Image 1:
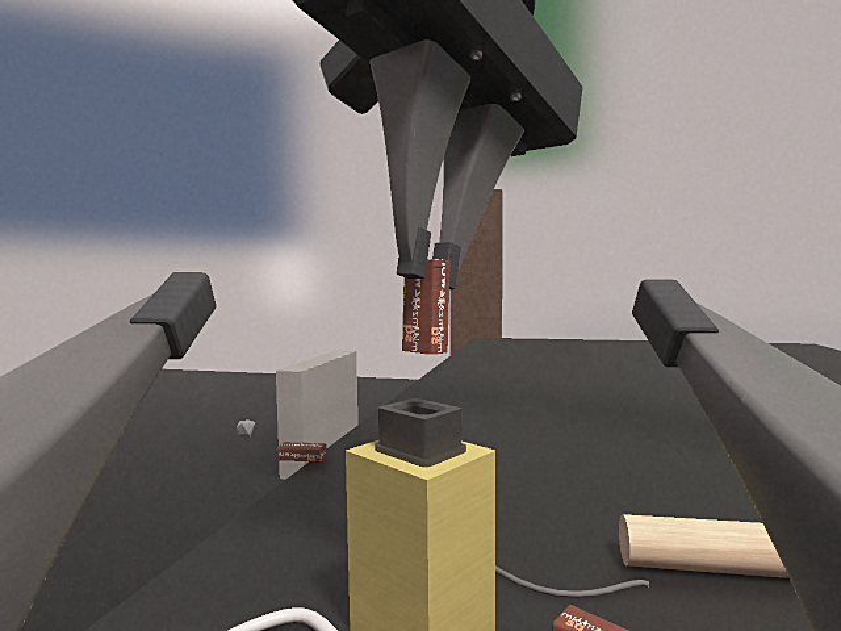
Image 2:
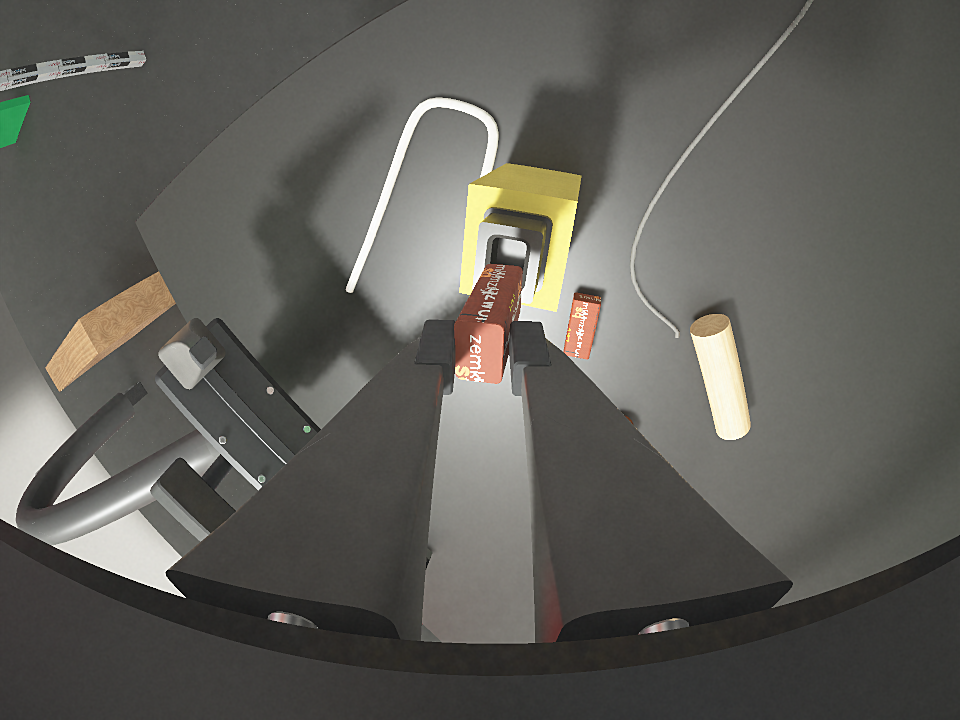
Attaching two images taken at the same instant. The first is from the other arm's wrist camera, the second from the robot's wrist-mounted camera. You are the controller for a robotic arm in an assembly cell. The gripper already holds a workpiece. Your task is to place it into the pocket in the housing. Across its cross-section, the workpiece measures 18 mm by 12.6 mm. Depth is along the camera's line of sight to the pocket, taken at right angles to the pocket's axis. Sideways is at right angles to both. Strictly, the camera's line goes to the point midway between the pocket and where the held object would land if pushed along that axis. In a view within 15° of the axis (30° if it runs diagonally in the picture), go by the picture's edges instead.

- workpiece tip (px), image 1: (424, 351)
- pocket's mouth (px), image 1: (419, 407)
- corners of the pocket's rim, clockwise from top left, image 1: (394, 407), (415, 401), (445, 408), (424, 414)
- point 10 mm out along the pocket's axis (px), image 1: (419, 385)
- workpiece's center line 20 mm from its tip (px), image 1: (425, 307)
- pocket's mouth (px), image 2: (506, 263)
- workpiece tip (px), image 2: (503, 289)
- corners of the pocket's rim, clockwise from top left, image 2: (492, 237), (526, 243), (520, 288), (487, 282)
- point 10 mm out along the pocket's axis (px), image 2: (501, 272)
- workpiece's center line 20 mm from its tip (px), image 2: (492, 316)
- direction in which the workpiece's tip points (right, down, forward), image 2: [0.20, -0.53, 0.82]
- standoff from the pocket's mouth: 25.0 mm
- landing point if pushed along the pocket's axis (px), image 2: (515, 265)
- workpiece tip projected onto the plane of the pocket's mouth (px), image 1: (425, 406)
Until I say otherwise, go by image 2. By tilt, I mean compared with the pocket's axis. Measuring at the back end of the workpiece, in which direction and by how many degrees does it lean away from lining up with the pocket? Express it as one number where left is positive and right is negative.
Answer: -2.5°
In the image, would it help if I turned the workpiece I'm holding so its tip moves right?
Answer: Yes
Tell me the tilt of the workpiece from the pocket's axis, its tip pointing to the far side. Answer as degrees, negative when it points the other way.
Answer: 0.0
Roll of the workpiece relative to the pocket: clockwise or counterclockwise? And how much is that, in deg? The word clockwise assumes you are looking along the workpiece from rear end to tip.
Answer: 4.9° counterclockwise
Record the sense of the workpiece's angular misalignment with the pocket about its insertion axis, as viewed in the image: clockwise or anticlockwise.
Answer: anticlockwise
